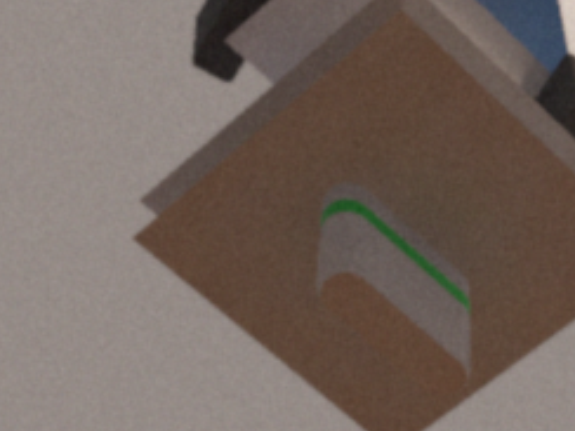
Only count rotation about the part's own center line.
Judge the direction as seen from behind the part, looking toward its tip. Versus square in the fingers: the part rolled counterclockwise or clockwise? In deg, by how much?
Counterclockwise, 15.0 degrees
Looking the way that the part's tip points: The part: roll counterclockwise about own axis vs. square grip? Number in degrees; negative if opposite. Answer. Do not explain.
15.0
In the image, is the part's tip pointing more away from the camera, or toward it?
Toward
